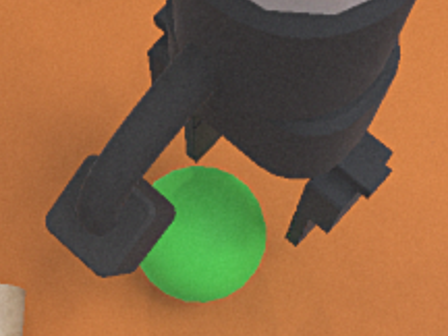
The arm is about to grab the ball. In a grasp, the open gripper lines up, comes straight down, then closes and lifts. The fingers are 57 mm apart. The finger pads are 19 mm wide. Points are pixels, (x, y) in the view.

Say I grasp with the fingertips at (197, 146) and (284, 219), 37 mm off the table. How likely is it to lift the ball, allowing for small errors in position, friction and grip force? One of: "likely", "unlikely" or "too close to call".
unlikely
